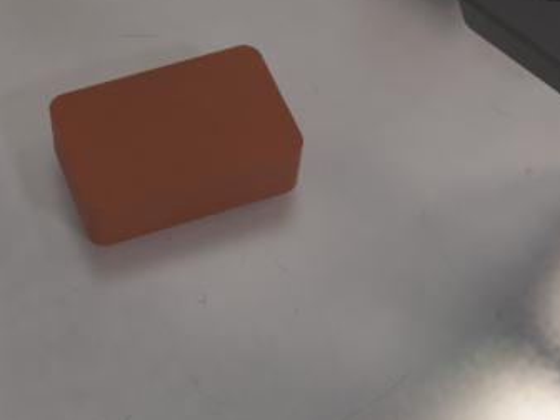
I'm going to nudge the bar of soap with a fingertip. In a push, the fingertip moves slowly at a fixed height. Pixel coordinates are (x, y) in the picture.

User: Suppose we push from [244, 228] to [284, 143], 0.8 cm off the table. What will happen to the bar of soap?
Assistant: It slides, and turns counterclockwise by about 25° (seen from above).
